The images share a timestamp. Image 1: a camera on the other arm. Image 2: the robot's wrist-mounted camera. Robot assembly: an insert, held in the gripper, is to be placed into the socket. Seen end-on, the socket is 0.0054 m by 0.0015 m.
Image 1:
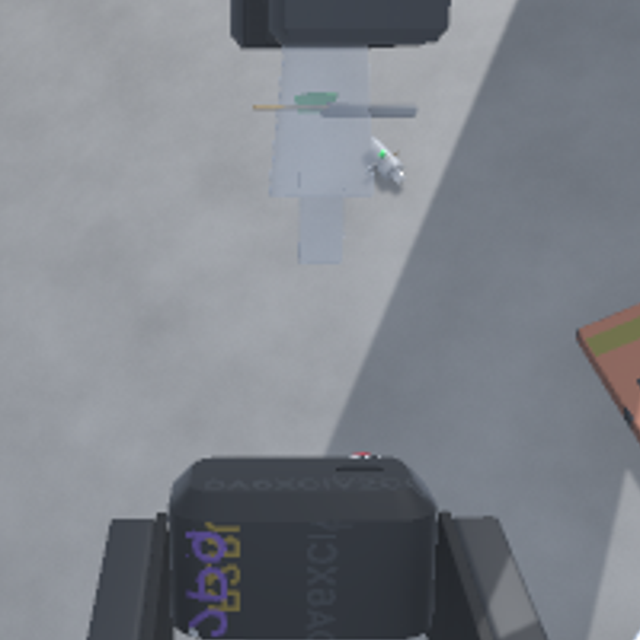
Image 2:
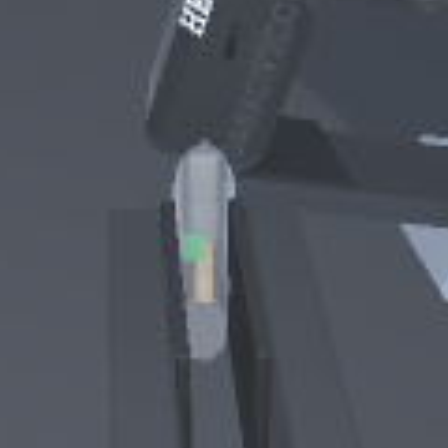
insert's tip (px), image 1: (320, 263)
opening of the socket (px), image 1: (359, 469)
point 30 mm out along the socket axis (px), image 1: (365, 194)
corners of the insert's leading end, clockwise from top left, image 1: (296, 263), (339, 262), (343, 263), (300, 264)
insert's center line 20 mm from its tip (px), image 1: (325, 68)
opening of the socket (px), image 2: (234, 40)
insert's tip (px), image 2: (204, 157)
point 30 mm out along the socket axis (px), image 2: (240, 167)
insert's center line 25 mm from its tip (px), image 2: (203, 296)
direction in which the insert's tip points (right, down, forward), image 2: [0.12, -0.48, 0.87]
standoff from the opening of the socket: 22.7 mm
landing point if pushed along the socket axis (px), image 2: (204, 64)
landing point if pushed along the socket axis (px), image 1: (318, 462)
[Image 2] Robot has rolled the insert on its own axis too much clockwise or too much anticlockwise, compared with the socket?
anticlockwise
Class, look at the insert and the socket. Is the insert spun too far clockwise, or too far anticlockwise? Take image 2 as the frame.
anticlockwise
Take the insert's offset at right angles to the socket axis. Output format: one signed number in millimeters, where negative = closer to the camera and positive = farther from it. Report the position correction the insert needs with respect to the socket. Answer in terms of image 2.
-3.3
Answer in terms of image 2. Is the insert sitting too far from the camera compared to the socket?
Yes
